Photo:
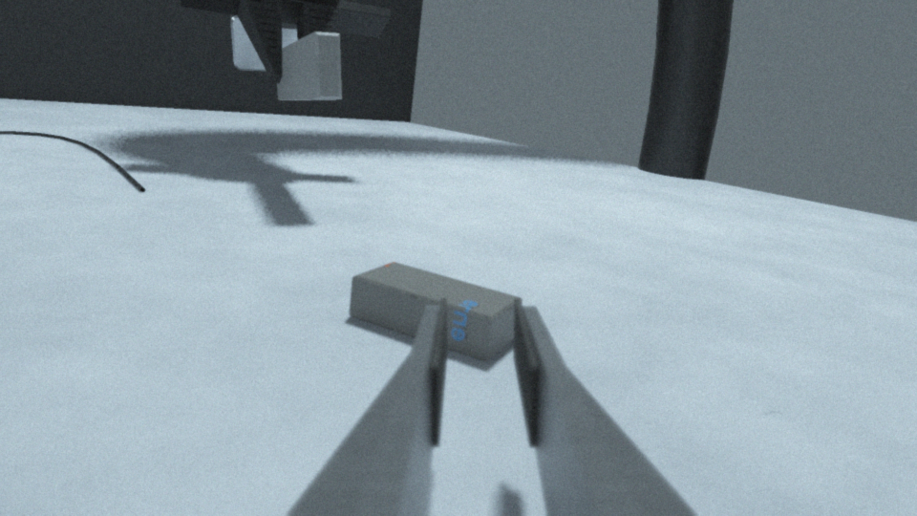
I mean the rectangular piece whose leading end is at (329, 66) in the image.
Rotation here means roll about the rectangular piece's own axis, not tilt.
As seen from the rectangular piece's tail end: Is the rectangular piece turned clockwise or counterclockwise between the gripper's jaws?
clockwise
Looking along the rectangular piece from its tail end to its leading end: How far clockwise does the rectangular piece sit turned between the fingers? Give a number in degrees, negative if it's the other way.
5.0
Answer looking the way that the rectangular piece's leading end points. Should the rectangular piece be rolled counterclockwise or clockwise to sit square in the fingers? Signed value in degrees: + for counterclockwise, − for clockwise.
5.0
